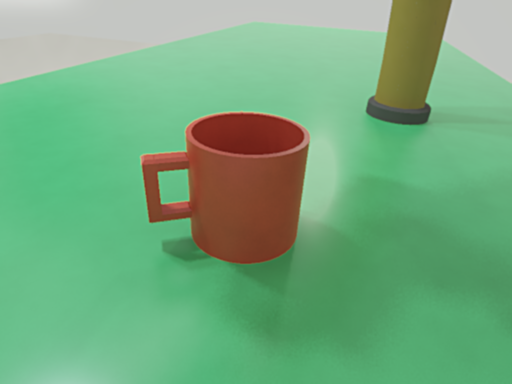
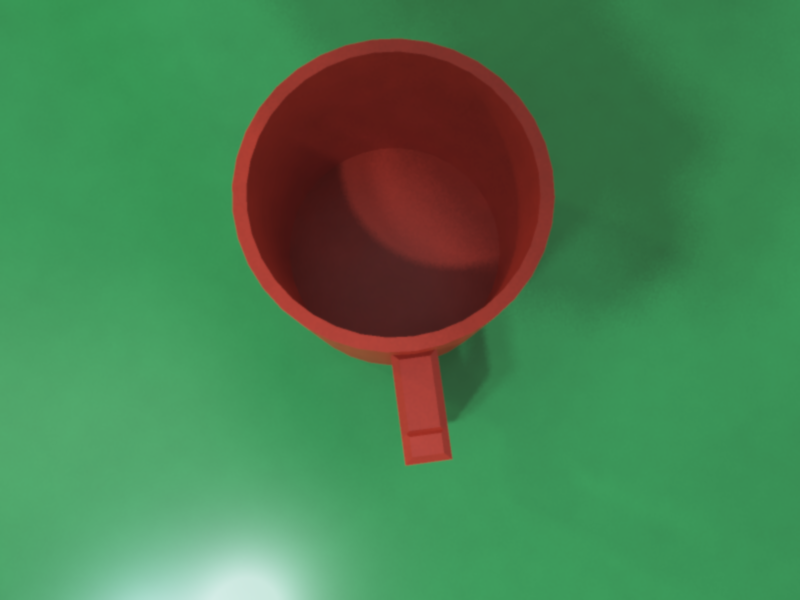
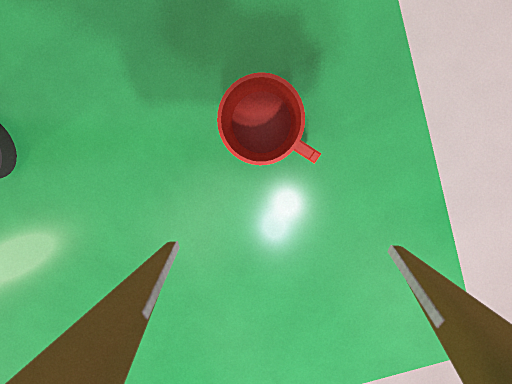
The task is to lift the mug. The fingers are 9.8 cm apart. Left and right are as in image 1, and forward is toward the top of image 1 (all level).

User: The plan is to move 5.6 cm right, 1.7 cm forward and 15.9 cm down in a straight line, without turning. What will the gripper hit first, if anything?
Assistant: The mug
